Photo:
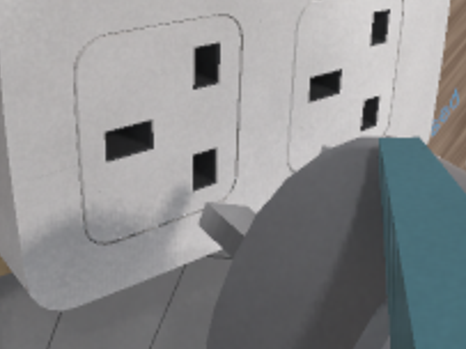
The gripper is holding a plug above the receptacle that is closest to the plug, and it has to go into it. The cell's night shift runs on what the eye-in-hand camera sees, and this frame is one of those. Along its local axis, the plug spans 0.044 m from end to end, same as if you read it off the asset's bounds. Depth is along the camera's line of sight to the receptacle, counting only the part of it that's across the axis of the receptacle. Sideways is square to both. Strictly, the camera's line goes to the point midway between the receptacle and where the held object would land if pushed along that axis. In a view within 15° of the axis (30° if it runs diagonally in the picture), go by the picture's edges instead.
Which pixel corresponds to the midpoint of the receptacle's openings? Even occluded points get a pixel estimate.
(164, 131)
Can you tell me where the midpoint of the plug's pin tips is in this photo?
(257, 216)
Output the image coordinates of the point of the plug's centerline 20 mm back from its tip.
(335, 280)
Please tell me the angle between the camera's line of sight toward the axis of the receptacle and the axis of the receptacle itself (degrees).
40.4
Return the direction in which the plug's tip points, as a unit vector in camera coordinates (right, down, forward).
[-0.60, -0.32, 0.74]
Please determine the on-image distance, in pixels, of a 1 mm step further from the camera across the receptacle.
4.1
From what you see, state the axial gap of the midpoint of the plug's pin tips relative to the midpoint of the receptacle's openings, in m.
0.026
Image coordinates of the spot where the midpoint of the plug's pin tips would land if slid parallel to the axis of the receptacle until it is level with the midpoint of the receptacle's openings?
(168, 155)
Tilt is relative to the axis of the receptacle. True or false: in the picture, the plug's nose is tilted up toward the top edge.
True
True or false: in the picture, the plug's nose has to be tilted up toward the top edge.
False
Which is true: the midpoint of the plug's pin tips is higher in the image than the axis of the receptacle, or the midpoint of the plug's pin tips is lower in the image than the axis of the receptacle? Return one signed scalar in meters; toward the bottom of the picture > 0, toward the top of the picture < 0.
+0.003
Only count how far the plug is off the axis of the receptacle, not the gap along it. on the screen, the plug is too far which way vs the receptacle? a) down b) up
a
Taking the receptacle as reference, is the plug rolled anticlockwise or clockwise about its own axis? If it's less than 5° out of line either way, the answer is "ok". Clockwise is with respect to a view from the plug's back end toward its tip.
clockwise
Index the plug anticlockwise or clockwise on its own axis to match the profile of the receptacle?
anticlockwise
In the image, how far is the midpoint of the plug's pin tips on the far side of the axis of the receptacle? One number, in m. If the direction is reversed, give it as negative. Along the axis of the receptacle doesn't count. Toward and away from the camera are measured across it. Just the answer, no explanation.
+0.004
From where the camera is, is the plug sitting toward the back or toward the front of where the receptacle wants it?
back
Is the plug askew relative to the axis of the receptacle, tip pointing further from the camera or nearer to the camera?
further
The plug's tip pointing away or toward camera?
away
